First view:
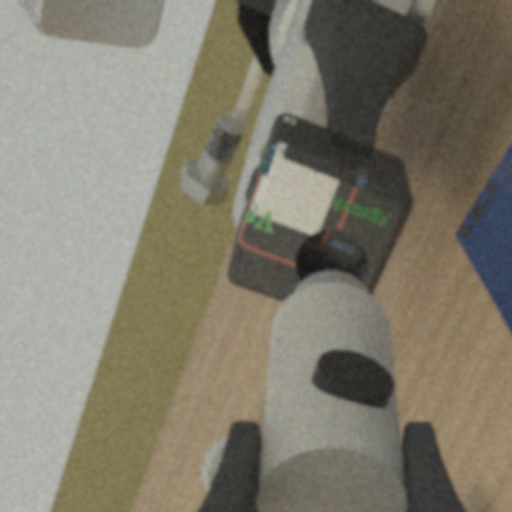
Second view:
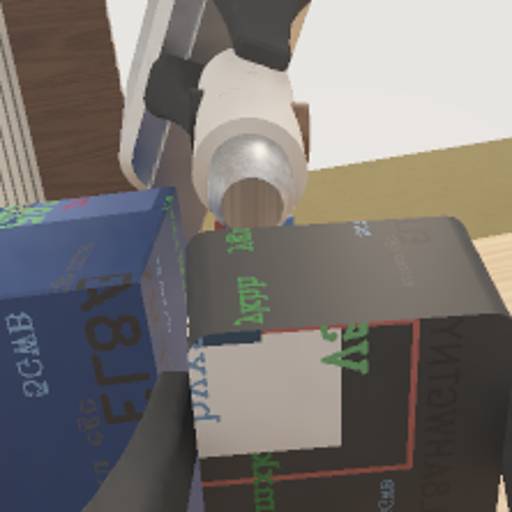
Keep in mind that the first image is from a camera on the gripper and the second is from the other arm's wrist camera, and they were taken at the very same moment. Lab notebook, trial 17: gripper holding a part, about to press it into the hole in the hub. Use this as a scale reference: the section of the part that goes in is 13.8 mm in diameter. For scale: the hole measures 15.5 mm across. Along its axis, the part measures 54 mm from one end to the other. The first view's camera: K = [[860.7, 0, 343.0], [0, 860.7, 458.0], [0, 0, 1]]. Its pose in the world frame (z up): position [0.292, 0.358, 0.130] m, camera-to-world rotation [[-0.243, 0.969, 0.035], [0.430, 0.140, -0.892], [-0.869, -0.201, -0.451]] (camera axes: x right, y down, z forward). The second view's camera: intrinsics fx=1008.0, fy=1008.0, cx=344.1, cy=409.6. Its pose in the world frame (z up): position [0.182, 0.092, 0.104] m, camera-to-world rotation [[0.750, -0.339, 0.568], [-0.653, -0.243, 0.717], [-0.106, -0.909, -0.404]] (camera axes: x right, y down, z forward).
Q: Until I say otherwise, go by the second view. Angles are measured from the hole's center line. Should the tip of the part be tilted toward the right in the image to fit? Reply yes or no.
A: yes

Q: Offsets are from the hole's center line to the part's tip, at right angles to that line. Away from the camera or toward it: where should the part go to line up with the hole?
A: Away from it

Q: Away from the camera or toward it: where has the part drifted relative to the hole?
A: Toward it

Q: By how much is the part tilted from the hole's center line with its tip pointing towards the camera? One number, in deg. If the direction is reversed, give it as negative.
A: 1.2
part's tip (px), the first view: (331, 296)
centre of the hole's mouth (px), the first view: (331, 263)
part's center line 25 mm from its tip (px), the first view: (331, 377)
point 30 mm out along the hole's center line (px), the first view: (331, 330)
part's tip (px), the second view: (252, 207)
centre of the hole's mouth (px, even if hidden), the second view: (350, 356)
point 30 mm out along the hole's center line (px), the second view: (322, 249)
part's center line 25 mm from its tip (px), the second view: (248, 147)
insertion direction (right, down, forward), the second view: [0.14, 0.59, -0.80]
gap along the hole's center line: 37.7 mm
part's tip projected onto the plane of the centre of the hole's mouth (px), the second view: (271, 336)
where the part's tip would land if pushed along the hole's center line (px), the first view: (331, 214)
